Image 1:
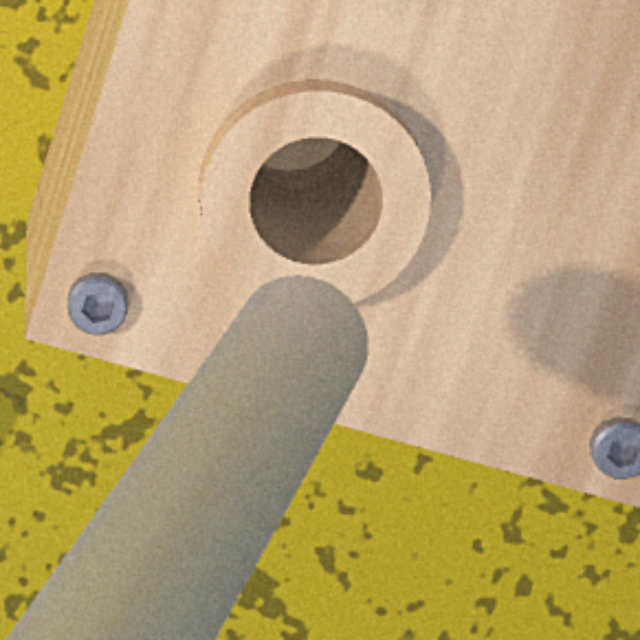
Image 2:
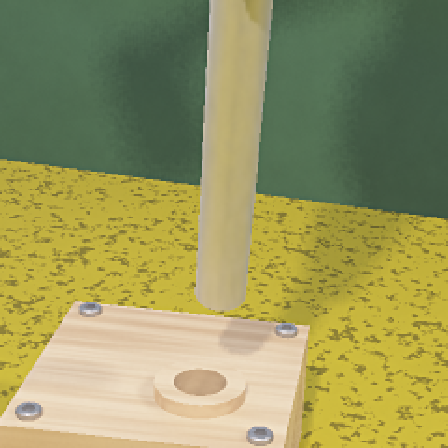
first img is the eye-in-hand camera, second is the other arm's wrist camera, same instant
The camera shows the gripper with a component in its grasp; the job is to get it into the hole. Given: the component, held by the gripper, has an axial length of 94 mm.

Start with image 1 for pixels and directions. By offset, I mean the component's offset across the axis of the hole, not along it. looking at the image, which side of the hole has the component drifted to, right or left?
left
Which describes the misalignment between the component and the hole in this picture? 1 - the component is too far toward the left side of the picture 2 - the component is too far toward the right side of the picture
1
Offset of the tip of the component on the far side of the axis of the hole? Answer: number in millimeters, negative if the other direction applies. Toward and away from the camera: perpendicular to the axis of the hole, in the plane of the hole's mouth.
2.4
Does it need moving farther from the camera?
No.
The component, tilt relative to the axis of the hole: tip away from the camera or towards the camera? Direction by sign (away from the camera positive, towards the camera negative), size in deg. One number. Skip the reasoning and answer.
6
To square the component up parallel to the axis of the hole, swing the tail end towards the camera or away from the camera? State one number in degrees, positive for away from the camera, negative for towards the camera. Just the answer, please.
6
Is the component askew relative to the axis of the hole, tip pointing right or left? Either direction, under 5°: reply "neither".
Right
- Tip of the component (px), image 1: x=302, y=339
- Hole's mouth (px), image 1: x=316, y=201
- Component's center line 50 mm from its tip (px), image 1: x=134, y=606
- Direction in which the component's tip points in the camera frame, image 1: [0.31, -0.16, 0.94]
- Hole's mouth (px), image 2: x=200, y=382
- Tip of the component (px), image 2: x=220, y=293
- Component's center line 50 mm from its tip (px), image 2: x=234, y=105
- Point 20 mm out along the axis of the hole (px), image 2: x=202, y=304
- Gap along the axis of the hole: 24.3 mm
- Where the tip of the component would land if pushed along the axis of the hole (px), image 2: x=216, y=389
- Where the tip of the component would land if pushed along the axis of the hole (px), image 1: x=277, y=236
